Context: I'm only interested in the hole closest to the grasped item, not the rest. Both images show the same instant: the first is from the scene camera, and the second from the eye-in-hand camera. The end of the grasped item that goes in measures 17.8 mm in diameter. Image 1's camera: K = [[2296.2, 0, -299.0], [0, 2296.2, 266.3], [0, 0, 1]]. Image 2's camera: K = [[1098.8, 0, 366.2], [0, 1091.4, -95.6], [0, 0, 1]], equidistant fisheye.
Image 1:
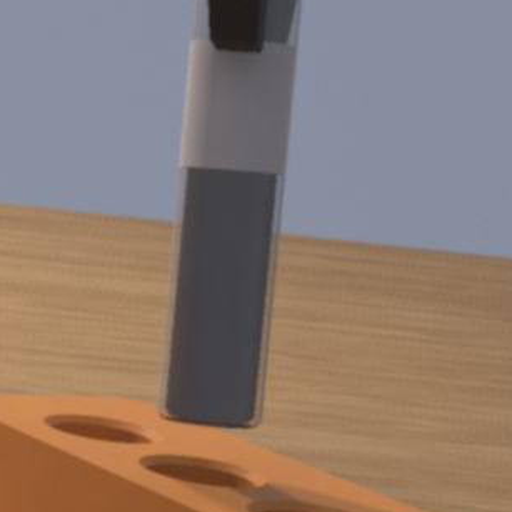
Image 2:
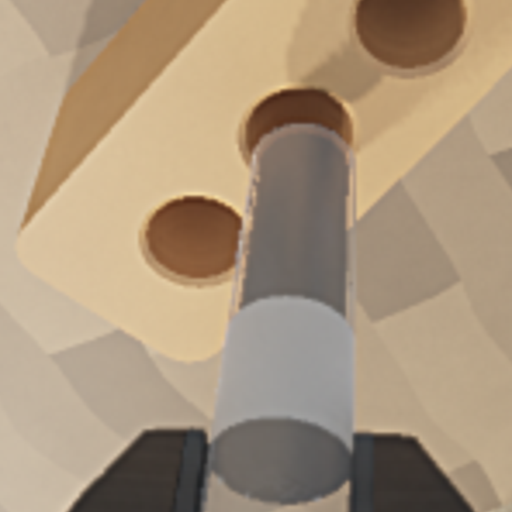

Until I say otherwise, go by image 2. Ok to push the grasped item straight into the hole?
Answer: Not yet. Swing the grasped item's back end 6 degrees right and 4 degrees towards the camera, pivoting on its tip. Then guide it straight in.
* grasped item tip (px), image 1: (208, 422)
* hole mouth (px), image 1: (201, 470)
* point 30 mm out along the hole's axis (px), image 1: (227, 301)
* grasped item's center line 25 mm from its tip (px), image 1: (222, 278)
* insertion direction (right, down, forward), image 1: [-0.11, 0.98, 0.15]
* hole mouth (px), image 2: (299, 138)
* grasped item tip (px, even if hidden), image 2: (304, 163)
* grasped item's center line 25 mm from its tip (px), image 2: (296, 257)
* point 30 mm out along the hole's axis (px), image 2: (307, 234)
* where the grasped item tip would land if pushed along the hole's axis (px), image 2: (302, 138)
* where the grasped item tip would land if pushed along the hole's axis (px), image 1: (201, 471)

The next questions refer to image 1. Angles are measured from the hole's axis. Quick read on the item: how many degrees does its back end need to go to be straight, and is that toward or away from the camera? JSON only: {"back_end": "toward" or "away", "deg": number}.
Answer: {"back_end": "toward", "deg": 6}

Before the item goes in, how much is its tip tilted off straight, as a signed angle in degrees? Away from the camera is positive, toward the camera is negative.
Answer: -6°
